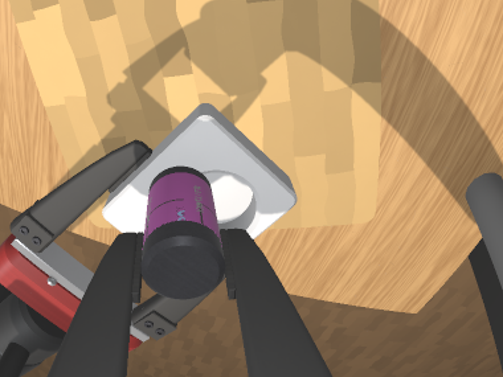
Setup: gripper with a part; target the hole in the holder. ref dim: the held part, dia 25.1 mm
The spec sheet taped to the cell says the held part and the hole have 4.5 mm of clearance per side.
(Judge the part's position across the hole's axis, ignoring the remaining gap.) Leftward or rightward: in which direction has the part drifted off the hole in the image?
Leftward
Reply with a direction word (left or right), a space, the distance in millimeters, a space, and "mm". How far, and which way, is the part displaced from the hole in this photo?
left 14.7 mm
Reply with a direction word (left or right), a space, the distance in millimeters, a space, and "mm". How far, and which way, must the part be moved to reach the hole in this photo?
right 14.7 mm
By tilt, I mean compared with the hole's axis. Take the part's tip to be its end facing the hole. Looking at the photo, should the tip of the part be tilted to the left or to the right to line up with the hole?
To the right.
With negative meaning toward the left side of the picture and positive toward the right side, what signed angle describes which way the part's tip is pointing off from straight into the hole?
-5°
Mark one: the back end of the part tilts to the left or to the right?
right
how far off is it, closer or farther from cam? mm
closer, 8.9 mm
